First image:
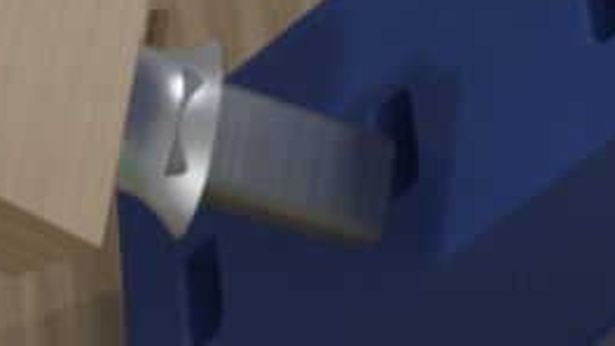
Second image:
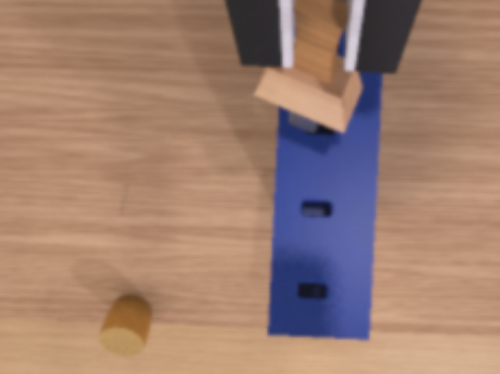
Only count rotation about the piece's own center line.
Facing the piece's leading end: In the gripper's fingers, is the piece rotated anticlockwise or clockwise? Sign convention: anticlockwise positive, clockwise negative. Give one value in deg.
19.5
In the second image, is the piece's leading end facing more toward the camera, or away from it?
Away
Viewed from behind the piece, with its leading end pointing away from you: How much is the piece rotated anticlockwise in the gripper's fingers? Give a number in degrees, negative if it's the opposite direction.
-19.5
